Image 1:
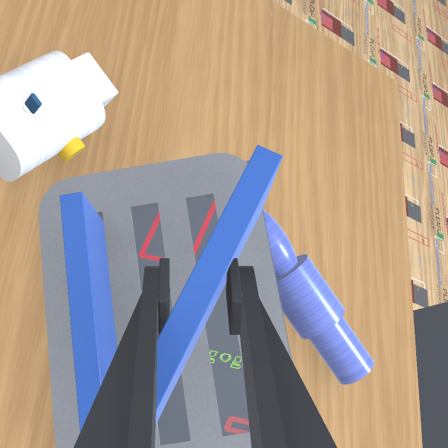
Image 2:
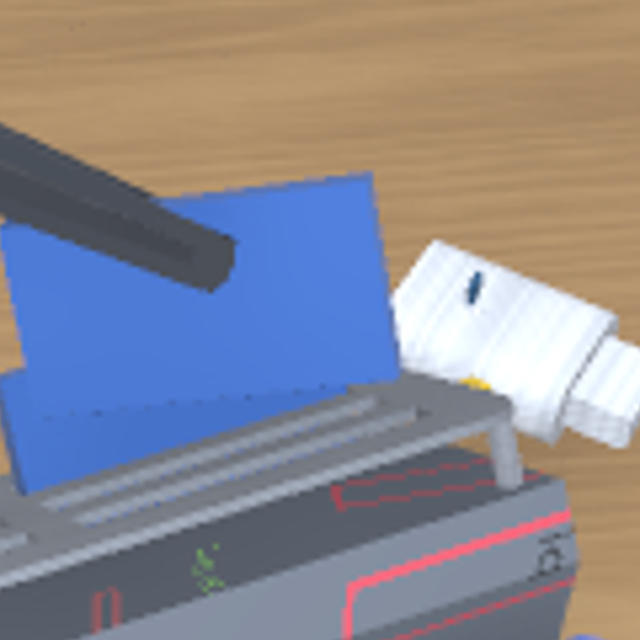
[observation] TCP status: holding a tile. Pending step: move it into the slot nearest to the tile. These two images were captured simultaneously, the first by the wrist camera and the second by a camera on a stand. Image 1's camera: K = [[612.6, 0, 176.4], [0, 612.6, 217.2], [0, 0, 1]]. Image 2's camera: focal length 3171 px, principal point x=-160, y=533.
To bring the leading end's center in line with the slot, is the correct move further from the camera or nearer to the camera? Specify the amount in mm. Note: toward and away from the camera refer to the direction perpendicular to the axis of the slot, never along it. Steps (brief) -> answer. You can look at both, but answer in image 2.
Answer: Leading end at x=216, y=394, slot at x=254, y=465
Gap along the axis ≈ 14.1 mm
Pushed straight in, it lands at x=232, y=465
Its miss has a component of 5.2 px further from the camera
Scale that way ≈ 1.29 px/mm
Offset = 5.2 / 1.29 = 4.0 mm
Answer: Nearer, 4.0 mm
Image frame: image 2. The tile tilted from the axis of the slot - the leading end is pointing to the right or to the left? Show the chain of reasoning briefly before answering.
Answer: Leading end at x=216, y=394
30 mm back along its center line: x=188, y=242
If it were straight, that would be at x=181, y=241
The difference has a component of 6.6 px to the right
At about 5.42 px/mm, that's 6.6 / 5.42 = 1.2 mm
Its back end leans asin(1.2 / 30) = 2° that way, so its leading end points to the left
Answer: Left
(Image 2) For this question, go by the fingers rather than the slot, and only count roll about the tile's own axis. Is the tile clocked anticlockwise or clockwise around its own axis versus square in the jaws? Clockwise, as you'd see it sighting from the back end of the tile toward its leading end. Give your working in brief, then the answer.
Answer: Across its leading end, its midline runs from x=39, y=413 to x=400, y=374
Square in the fingers, that would run from x=38, y=439 to x=392, y=349
So it's rolled about 27° clockwise
Answer: Clockwise
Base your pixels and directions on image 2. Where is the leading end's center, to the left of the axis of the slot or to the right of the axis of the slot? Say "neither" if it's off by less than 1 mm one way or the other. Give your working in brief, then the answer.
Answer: Leading end at x=216, y=394, slot at x=254, y=465
Gap along the axis ≈ 14.1 mm
Pushed straight in, it lands at x=232, y=465
Its miss has a component of 20.9 px to the left
Scale that way ≈ 5.34 px/mm
Offset = 20.9 / 5.34 = 3.9 mm
Answer: Left
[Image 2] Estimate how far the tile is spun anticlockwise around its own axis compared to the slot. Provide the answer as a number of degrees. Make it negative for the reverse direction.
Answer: -35
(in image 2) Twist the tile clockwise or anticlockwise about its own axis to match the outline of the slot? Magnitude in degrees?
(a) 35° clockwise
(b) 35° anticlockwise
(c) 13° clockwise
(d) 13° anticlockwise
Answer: b
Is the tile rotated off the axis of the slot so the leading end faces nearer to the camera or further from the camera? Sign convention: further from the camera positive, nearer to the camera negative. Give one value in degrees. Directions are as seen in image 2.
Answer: 5
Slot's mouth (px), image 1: x=217, y=307
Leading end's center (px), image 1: x=199, y=310
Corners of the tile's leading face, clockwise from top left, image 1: x=241, y=200, x=262, y=209, x=150, y=435, x=128, y=423
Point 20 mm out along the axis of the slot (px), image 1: x=215, y=295
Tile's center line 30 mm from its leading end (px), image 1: x=203, y=287
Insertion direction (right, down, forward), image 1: [0.09, 0.30, 0.95]
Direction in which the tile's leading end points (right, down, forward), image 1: [0.00, 0.32, 0.95]
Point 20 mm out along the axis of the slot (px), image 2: x=231, y=364
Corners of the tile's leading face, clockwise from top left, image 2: x=43, y=407, x=403, y=368, x=398, y=380, x=35, y=419
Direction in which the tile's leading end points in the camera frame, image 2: [0.21, 0.93, 0.32]
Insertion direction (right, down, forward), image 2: [0.24, 0.94, 0.23]
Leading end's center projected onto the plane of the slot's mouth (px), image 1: x=201, y=317
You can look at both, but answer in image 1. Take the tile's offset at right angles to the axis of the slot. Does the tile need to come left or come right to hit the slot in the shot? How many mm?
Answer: Right, 4.8 mm
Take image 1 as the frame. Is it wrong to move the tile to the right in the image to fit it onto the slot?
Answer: No
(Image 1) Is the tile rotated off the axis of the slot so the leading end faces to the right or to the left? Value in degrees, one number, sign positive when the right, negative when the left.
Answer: -5
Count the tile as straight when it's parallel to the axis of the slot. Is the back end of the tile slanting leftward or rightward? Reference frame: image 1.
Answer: It slants rightward.
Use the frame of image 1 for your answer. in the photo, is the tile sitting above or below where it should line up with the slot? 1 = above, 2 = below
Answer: 2
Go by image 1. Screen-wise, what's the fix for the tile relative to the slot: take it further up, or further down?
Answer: Take it further up on the screen.
